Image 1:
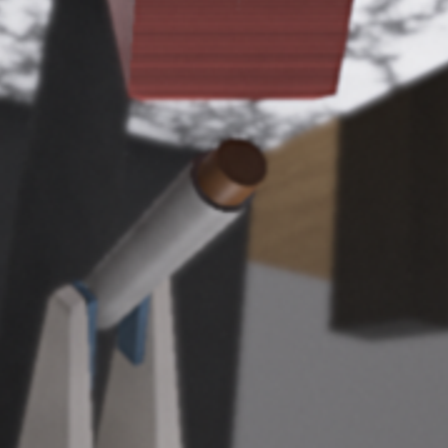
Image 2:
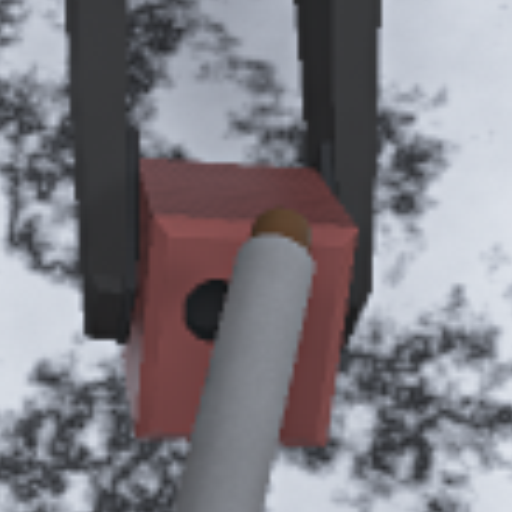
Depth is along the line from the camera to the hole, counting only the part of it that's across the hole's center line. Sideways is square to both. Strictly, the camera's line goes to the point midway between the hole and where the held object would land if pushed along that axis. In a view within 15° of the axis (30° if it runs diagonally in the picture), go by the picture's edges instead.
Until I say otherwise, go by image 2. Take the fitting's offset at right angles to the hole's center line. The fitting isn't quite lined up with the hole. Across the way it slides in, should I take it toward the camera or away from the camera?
away

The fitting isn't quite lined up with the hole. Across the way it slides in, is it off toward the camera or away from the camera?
toward

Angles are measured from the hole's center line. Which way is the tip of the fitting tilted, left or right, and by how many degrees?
Right, 26 degrees

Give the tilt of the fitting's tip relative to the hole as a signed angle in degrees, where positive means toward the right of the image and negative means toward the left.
+26°

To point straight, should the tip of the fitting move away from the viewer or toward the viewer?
away

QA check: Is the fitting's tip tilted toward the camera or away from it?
The tip is tilted 20° toward the camera.

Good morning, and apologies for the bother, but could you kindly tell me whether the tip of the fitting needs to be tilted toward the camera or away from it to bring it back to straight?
Away

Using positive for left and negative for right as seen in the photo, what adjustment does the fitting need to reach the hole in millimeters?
+11.9 mm
